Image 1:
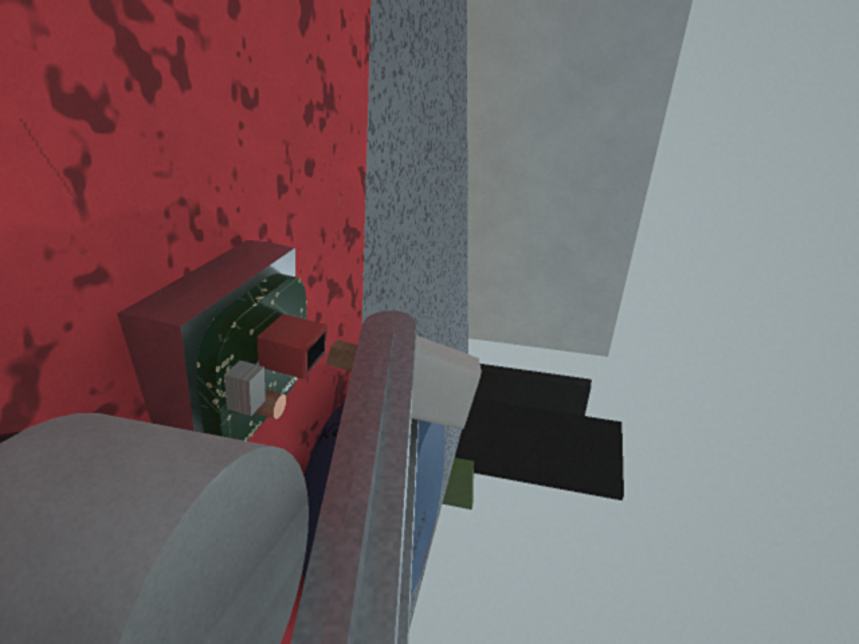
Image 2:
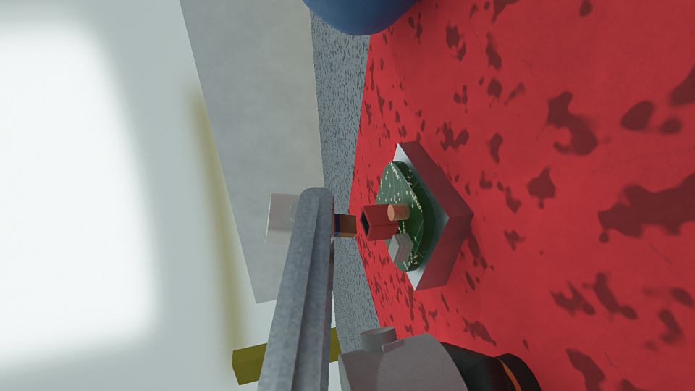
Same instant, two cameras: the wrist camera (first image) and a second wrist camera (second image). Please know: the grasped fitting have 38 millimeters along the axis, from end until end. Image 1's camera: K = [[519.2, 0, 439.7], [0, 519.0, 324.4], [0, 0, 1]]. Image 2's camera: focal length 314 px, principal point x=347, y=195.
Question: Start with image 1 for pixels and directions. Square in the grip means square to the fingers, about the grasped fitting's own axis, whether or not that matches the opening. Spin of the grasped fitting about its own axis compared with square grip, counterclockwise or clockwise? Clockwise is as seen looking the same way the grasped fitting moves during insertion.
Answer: clockwise
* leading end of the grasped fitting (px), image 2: x=354, y=226
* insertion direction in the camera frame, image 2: [0.96, -0.05, 0.27]
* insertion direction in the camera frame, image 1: [-0.96, -0.23, 0.14]
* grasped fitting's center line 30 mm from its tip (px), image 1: x=440, y=383
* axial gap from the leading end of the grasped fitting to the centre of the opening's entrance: 4.6 mm
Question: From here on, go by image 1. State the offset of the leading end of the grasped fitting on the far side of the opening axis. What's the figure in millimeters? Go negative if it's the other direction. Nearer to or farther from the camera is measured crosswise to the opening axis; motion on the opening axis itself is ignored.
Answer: -1.2
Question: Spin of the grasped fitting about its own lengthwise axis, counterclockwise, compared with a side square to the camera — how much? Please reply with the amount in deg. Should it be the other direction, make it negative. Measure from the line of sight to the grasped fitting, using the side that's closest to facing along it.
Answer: +15.9
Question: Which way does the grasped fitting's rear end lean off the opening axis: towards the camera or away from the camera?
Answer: away
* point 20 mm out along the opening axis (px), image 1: x=387, y=369
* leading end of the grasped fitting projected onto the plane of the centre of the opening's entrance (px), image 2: x=364, y=226
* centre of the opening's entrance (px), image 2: x=364, y=223
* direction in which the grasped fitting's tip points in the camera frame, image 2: [0.96, 0.12, 0.26]
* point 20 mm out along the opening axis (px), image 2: x=321, y=226
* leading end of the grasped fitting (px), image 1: x=332, y=351
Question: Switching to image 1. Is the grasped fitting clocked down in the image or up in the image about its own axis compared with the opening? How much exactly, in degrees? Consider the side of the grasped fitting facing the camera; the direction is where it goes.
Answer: up, 20.3°
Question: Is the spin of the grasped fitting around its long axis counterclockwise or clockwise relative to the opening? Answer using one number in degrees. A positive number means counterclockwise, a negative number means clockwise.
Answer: -20.3
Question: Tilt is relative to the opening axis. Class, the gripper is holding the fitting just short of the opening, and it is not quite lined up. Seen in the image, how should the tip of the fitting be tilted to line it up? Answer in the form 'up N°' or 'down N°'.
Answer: down 1.9°
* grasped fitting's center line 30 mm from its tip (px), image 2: x=288, y=220
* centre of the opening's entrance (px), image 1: x=316, y=351
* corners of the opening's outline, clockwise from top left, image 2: x=362, y=210, x=369, y=226, x=366, y=235, x=360, y=220
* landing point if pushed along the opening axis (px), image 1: x=316, y=347
